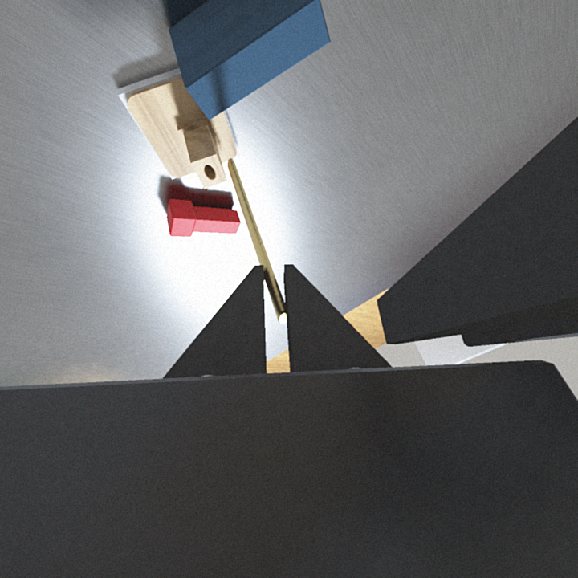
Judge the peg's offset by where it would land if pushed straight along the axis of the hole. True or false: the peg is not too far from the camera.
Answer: True
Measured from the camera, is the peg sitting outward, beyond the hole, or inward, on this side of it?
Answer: Inward
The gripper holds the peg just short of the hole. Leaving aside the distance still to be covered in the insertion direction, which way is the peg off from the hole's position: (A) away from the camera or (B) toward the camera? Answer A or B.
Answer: B
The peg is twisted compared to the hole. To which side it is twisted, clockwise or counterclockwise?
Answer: Clockwise
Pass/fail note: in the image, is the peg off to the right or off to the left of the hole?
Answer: Off to the right
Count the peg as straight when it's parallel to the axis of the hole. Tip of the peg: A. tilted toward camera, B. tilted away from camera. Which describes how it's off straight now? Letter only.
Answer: B
